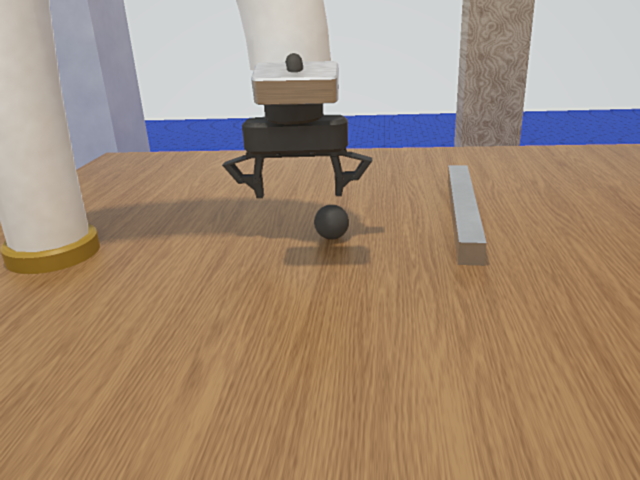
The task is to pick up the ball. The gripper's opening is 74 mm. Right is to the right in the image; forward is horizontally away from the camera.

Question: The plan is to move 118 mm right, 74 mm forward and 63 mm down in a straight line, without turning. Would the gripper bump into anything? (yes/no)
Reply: yes
